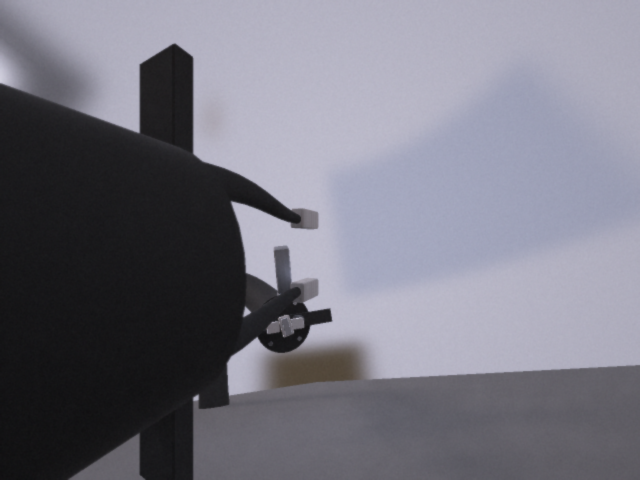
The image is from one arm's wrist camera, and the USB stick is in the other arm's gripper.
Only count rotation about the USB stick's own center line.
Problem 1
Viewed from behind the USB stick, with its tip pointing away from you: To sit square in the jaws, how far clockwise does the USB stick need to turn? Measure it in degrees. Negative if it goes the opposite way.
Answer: -11.3

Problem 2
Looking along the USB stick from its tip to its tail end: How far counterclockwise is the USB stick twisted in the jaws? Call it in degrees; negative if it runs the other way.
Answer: 11.3

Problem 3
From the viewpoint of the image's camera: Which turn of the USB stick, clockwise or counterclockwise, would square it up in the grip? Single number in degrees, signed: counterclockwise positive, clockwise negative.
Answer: -11.3
